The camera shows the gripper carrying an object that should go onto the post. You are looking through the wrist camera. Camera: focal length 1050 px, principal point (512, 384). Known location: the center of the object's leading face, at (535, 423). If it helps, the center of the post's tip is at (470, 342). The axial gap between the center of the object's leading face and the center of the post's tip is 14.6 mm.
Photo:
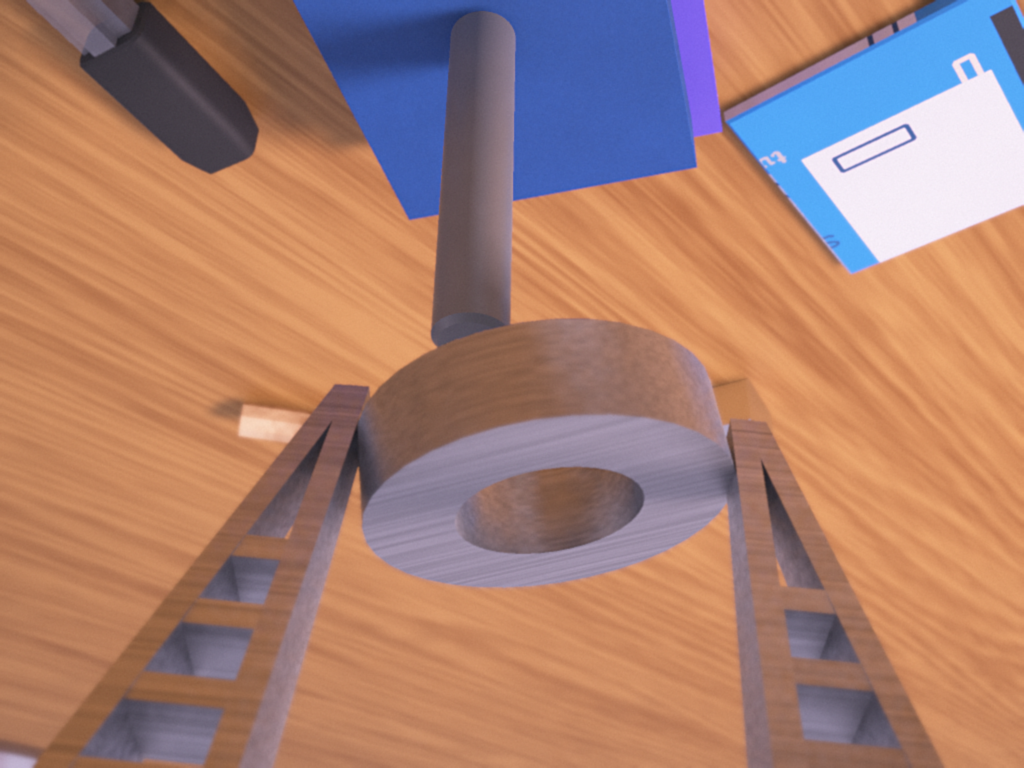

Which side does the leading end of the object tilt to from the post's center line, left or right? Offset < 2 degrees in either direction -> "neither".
Left

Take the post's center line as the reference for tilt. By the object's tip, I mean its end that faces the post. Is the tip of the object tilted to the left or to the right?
The tip is tilted to the left.

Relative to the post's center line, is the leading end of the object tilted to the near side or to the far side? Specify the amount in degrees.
0 degrees

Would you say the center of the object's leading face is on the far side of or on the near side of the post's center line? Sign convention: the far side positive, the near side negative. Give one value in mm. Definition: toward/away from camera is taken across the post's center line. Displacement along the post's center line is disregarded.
-5
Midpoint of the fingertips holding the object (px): (547, 418)
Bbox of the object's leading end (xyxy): [357, 316, 710, 504]
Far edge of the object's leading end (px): (529, 503)
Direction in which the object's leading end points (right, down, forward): [-0.13, -0.83, 0.54]
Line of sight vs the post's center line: 55 degrees
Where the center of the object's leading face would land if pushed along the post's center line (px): (535, 319)
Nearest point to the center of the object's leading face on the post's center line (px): (466, 444)
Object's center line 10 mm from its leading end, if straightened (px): (535, 503)
